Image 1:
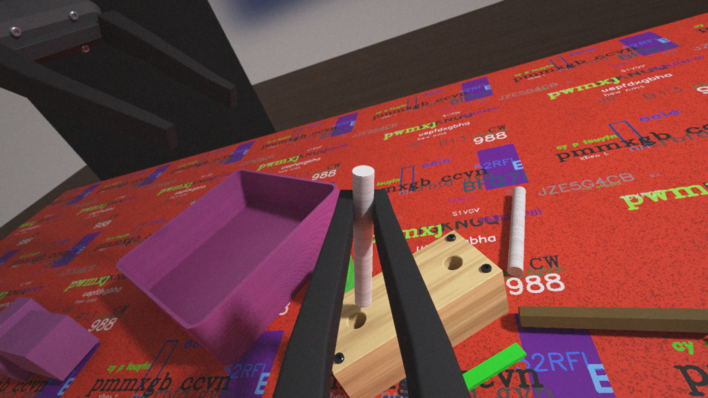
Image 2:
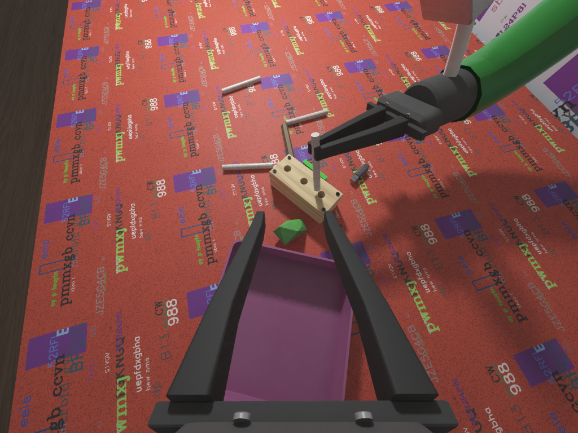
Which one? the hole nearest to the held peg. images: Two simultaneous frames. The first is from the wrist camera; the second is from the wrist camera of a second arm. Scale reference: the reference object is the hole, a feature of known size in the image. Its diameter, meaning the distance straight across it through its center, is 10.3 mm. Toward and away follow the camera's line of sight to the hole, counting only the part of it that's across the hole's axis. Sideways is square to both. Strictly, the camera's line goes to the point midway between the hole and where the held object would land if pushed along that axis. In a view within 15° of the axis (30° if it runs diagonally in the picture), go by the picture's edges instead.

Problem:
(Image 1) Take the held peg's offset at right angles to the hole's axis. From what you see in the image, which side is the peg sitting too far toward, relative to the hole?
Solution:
The right

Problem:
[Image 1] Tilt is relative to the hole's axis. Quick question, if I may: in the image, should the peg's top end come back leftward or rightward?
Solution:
It should come back 17.7° leftward.

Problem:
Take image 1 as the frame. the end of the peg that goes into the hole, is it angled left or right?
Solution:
left

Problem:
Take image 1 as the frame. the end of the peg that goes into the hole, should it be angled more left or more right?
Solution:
right

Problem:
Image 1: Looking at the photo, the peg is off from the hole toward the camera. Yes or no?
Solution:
No
